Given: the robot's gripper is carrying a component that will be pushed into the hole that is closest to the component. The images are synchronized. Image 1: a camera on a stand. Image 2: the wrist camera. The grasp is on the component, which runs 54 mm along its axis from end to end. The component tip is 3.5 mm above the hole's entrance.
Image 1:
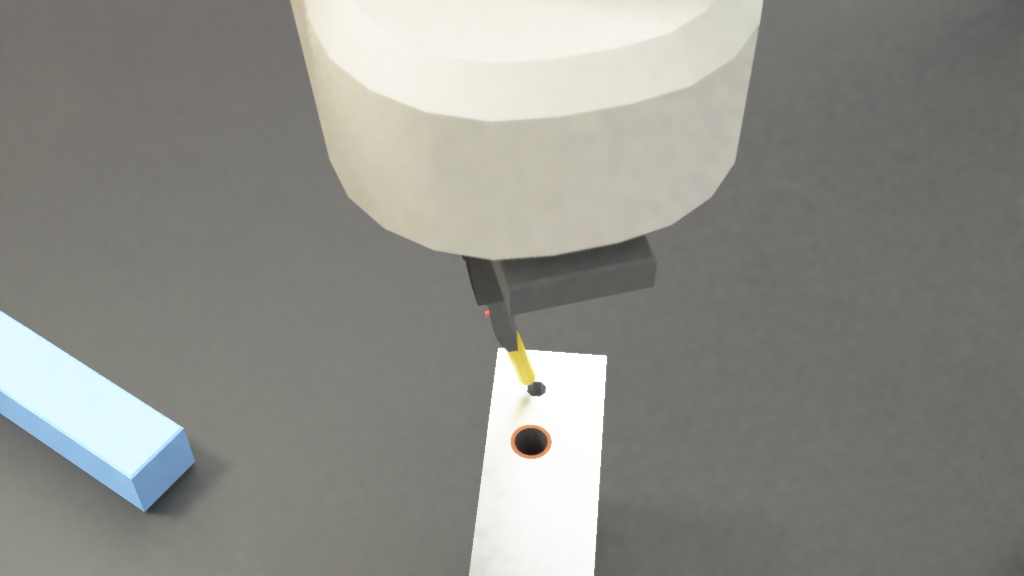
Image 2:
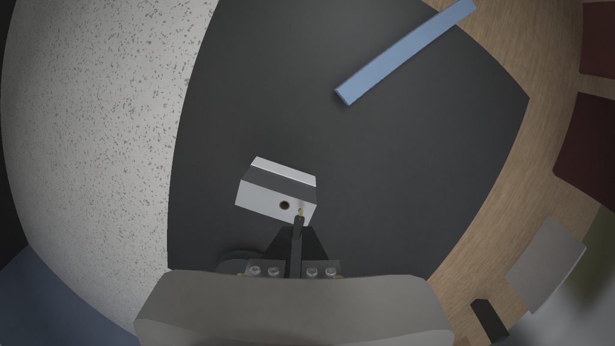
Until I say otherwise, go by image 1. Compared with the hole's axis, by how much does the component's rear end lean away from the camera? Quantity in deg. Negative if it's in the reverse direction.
-6

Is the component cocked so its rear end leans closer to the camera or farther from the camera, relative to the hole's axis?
Closer

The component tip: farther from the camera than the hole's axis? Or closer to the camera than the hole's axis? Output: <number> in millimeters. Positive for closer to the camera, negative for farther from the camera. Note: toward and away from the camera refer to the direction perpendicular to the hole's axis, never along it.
0

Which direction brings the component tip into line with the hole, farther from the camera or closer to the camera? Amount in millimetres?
0 mm

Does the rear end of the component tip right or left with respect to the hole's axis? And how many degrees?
13 degrees left

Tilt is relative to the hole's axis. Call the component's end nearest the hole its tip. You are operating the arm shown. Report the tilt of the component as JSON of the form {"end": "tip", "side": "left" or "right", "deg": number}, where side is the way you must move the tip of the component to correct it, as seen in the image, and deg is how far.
{"end": "tip", "side": "left", "deg": 13}
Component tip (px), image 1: (527, 378)
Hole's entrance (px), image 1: (536, 388)
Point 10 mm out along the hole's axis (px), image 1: (537, 360)
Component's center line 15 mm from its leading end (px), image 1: (512, 341)
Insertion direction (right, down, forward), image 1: [0.00, 0.66, 0.75]
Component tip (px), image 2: (301, 210)
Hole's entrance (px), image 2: (300, 210)
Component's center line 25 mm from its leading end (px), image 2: (299, 221)
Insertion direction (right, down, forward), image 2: [0.00, -0.36, 0.93]
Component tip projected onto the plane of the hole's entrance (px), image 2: (301, 208)
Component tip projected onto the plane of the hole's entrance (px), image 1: (527, 388)
